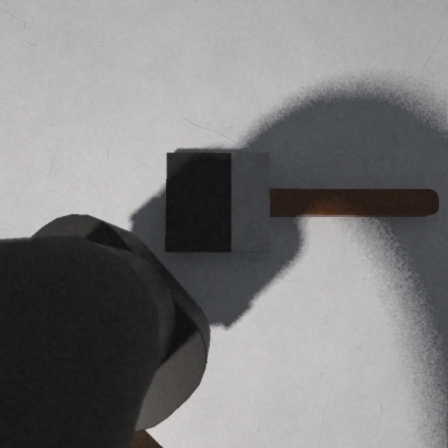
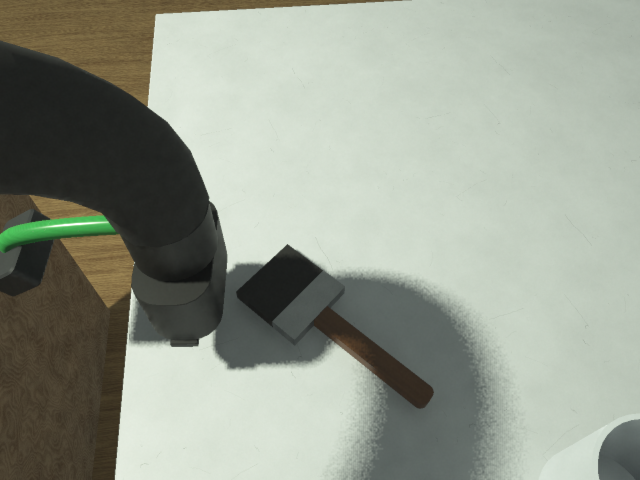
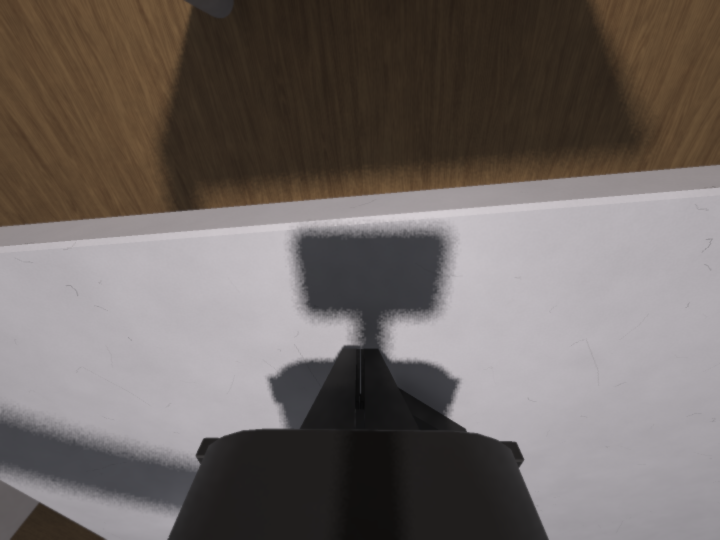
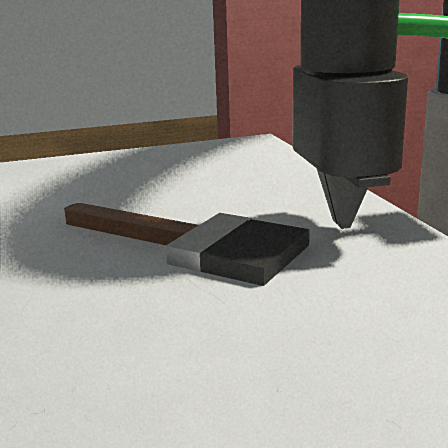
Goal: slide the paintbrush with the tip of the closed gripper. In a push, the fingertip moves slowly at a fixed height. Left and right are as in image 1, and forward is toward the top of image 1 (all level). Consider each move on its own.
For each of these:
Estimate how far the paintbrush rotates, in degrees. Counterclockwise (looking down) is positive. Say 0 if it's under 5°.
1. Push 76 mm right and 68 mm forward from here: -19
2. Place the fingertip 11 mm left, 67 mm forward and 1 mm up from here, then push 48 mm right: 0
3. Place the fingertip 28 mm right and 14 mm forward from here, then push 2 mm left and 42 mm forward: -16
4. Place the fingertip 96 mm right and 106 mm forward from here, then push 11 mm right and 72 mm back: -34
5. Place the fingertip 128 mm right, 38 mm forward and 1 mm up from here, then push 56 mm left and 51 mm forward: 34
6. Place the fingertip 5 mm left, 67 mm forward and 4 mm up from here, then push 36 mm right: 0
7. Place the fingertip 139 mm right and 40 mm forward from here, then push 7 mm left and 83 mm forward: 41
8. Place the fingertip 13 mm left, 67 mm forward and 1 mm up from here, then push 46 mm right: 0
